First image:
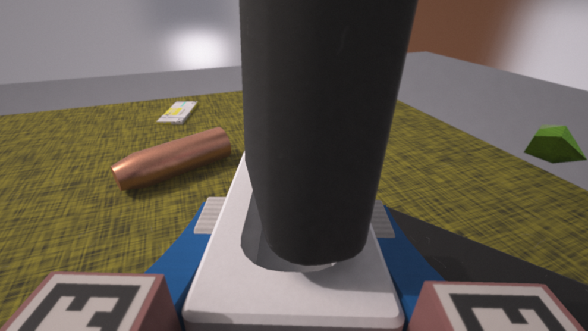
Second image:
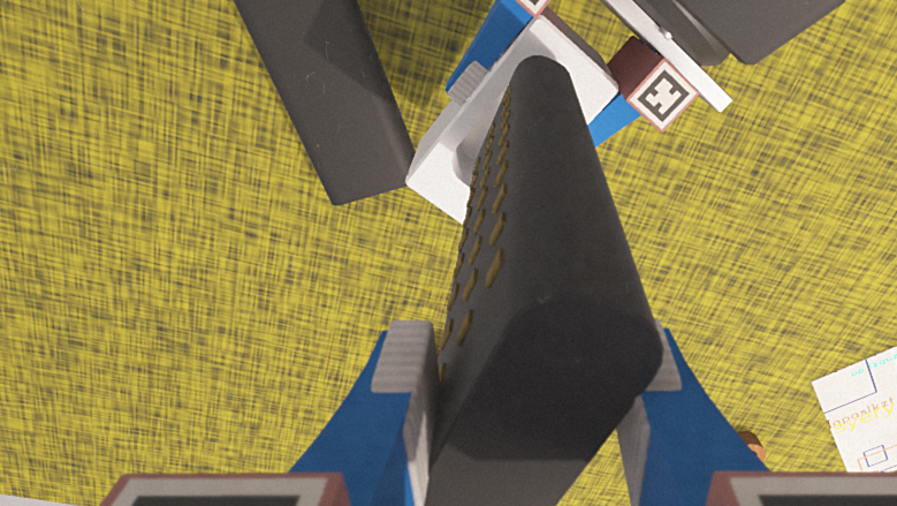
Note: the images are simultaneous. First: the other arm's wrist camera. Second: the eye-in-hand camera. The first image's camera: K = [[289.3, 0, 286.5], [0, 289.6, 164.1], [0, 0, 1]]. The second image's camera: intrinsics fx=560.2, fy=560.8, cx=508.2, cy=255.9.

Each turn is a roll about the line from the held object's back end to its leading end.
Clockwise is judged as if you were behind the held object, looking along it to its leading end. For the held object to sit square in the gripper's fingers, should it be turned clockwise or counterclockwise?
Counterclockwise

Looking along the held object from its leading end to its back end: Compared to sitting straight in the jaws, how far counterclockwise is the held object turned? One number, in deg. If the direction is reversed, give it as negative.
25

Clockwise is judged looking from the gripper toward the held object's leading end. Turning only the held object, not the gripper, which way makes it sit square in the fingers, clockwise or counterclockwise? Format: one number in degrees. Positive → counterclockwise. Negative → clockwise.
25

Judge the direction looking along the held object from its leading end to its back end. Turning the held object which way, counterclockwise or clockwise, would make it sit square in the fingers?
Clockwise
